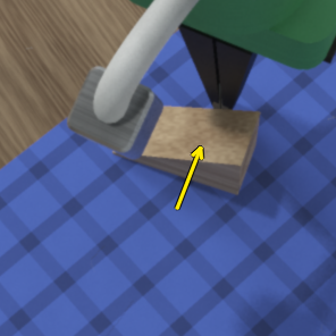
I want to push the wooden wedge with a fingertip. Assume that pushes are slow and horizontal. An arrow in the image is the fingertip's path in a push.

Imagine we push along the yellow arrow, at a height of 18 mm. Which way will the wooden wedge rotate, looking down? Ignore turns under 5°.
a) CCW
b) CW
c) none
c
